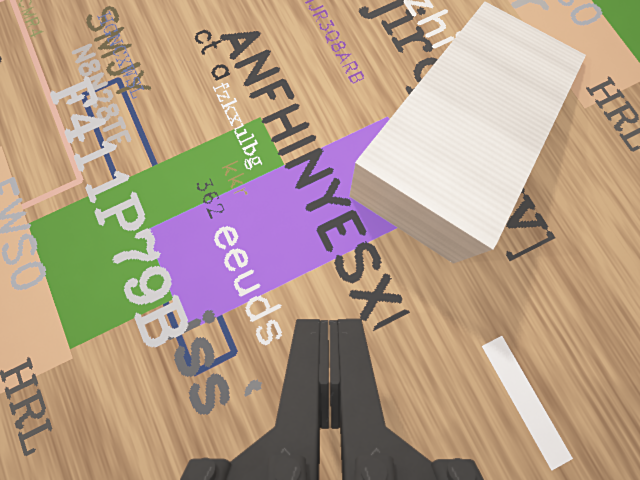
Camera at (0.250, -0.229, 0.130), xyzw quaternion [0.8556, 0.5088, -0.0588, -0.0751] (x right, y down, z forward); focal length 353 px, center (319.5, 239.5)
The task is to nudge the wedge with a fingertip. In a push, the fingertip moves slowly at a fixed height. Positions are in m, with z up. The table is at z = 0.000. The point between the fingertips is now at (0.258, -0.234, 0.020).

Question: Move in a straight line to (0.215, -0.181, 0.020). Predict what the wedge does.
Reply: It slides, and turns clockwise by about 15° (seen from above).

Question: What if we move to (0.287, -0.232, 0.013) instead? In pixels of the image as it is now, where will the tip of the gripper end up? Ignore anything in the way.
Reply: (379, 422)

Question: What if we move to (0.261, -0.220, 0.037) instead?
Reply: (383, 331)

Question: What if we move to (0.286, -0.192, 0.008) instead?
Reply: (481, 350)
